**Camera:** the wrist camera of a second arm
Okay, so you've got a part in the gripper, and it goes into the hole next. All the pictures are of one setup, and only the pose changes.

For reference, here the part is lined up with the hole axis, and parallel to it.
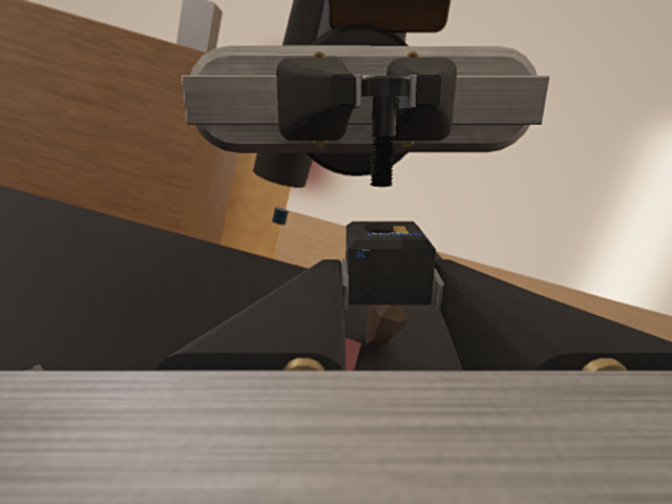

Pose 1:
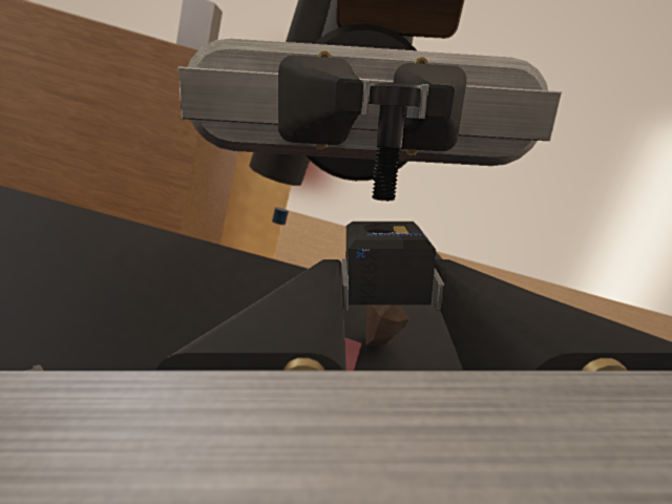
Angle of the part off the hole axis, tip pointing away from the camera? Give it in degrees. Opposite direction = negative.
0.0
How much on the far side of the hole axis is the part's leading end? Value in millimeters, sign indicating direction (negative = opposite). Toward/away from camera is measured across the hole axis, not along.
-6.7
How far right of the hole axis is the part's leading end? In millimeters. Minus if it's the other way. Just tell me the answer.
+0.7
